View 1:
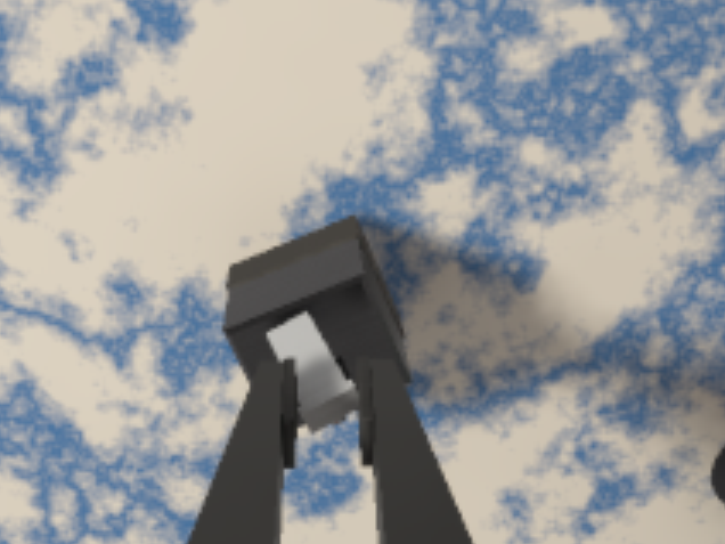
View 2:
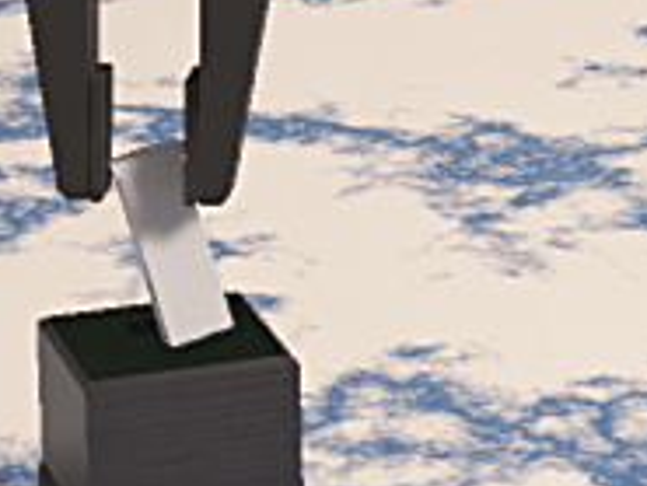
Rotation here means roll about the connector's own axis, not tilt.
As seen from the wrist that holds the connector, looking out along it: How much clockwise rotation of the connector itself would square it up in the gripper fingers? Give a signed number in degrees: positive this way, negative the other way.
21
